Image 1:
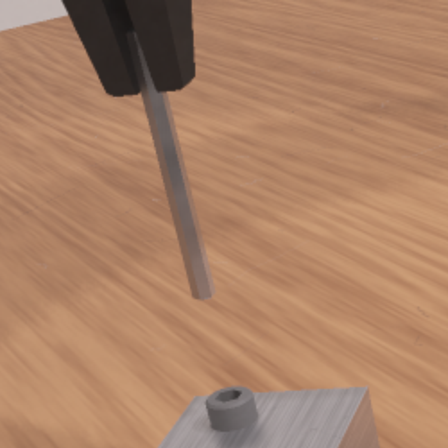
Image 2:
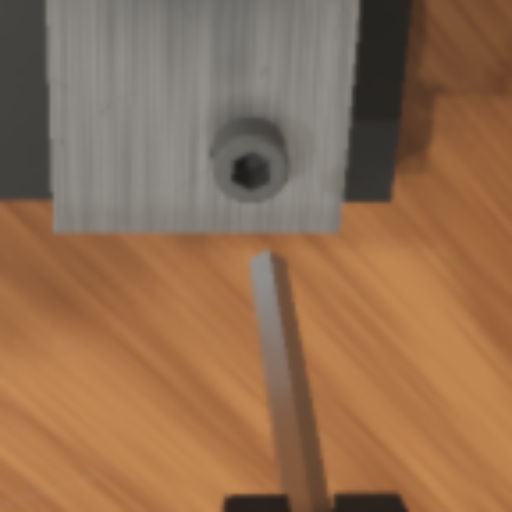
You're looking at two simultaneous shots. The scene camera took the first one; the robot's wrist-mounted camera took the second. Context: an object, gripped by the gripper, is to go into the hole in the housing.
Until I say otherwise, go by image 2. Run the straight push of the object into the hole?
Yes. It's lined up and straight, so guide it straight in.
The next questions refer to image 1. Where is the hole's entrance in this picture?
(228, 395)
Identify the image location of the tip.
(204, 296)
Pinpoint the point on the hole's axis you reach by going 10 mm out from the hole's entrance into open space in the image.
(212, 332)
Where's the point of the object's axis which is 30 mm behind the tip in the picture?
(151, 82)
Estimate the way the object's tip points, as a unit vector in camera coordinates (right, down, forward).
[0.14, 0.88, 0.46]
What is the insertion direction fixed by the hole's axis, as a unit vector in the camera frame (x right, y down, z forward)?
[0.14, 0.88, 0.46]
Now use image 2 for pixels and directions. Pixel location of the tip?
(267, 266)
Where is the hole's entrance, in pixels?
(251, 171)
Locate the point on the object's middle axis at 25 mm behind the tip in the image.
(300, 474)
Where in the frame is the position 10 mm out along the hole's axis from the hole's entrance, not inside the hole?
(261, 228)
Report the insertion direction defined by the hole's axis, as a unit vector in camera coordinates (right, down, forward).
[0.00, -0.53, 0.85]
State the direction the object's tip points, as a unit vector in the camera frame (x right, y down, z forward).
[0.00, -0.53, 0.85]
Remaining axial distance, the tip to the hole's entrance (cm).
1.54 cm
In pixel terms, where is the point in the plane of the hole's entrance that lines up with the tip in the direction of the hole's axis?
(251, 174)
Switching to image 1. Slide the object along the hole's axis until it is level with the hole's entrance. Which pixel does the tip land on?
(229, 395)
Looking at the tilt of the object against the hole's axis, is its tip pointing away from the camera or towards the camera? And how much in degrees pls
0°
